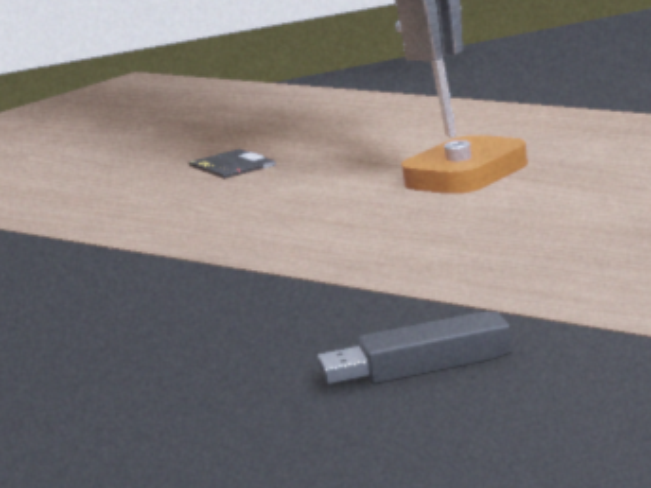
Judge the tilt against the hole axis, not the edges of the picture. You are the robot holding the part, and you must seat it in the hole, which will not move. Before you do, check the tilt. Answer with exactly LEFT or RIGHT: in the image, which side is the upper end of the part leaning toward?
LEFT

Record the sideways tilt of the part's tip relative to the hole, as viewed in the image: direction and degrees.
Right, 4°

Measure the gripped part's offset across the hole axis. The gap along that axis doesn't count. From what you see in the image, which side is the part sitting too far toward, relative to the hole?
The left

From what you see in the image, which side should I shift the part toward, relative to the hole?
The right

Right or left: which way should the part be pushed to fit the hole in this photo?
It should be pushed to the right.
